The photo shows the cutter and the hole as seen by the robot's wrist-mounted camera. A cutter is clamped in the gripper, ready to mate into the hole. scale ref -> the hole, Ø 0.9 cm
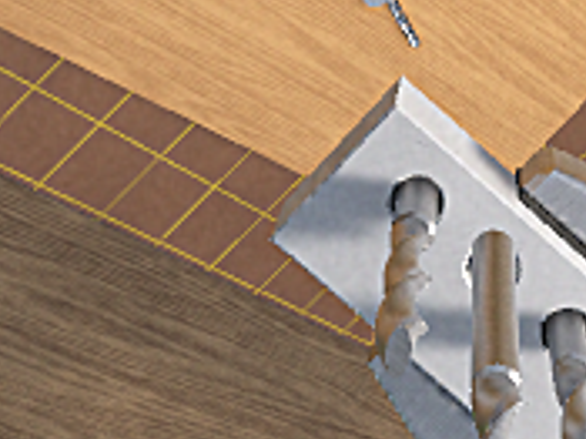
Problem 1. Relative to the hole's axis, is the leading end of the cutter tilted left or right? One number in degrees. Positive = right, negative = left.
1

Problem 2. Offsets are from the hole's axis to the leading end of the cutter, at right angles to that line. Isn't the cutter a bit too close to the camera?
Yes

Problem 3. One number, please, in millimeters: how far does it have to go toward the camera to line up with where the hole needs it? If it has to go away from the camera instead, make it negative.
-6.8 mm

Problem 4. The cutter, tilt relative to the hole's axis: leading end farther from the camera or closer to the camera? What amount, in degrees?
closer, 13°

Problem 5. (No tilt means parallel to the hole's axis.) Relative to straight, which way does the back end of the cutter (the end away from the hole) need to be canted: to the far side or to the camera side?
Camera side

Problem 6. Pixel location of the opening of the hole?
x=492, y=269

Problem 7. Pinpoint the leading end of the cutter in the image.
x=493, y=246

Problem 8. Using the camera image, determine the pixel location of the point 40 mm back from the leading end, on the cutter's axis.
x=496, y=402

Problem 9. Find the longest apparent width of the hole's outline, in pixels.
53 px

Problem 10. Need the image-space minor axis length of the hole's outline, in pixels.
50 px

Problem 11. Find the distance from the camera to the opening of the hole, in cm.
23.5 cm

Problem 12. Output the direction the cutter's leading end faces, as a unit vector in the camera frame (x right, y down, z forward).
[0.00, -0.38, 0.92]

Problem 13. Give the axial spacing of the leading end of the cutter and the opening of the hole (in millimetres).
8.0 mm

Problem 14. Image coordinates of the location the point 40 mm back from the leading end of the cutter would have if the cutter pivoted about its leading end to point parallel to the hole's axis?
x=498, y=344

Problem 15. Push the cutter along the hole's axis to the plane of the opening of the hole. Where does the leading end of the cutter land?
x=492, y=230
